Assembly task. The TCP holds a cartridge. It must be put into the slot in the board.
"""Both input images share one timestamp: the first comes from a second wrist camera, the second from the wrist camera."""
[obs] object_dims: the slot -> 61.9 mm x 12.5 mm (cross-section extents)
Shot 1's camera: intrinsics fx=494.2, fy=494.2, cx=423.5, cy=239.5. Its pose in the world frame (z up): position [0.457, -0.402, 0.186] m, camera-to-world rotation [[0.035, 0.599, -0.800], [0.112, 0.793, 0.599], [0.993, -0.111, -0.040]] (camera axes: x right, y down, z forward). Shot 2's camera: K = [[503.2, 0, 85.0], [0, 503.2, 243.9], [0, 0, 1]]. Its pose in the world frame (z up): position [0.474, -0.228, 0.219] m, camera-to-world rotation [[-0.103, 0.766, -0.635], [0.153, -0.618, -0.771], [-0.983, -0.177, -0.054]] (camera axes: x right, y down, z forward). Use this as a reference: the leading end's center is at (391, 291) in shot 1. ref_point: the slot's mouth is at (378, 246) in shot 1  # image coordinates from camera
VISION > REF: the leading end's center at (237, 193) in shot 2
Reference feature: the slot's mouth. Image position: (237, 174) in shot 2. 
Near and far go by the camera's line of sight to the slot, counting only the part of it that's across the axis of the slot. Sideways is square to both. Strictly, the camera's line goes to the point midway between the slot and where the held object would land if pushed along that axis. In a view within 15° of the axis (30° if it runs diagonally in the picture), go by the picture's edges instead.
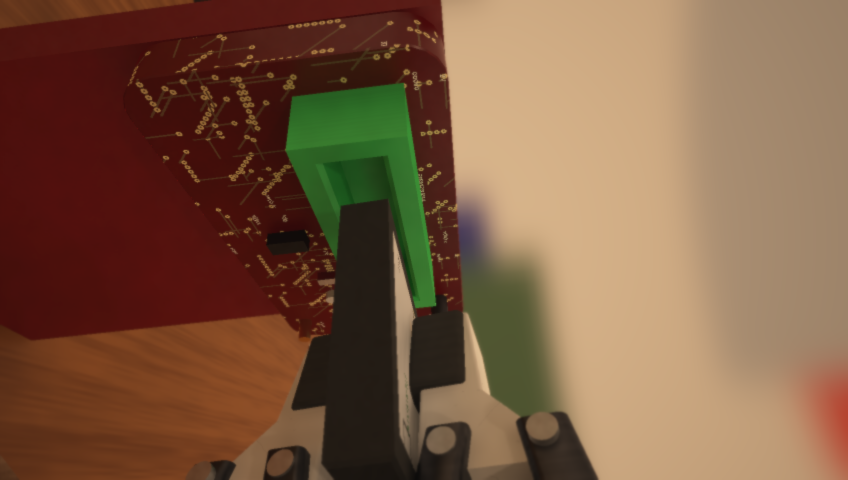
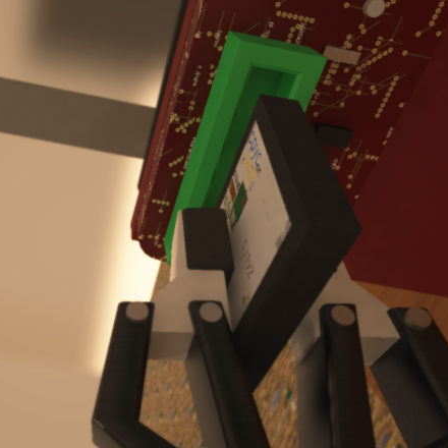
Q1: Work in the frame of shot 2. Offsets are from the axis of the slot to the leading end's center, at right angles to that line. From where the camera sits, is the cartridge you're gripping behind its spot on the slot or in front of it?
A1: In front
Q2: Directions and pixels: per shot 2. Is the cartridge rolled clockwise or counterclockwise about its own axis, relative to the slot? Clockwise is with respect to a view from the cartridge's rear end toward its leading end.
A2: Counterclockwise
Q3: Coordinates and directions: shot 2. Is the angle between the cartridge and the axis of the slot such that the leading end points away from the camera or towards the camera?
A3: Towards
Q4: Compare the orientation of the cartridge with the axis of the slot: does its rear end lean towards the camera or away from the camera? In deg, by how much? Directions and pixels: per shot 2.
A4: 7° away
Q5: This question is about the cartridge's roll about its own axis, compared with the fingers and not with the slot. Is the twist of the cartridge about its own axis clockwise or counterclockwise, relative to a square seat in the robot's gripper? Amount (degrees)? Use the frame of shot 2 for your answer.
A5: 9° clockwise
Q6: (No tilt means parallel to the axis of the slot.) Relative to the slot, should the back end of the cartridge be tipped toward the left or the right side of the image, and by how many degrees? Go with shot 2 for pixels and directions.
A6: Toward the right side, 7 degrees
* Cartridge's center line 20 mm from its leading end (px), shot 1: (393, 366)
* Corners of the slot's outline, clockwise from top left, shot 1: (322, 167), (383, 160), (416, 299), (375, 303)
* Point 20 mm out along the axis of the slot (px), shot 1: (380, 317)
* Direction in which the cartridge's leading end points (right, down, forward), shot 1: [-0.07, -0.71, 0.70]
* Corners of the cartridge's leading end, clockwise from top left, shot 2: (261, 95), (294, 101), (219, 267), (194, 263)
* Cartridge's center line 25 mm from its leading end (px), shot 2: (251, 252)
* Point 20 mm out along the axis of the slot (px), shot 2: (253, 204)
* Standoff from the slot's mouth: 13.6 mm
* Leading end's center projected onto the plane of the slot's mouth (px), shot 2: (228, 173)
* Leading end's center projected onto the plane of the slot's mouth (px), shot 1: (389, 244)
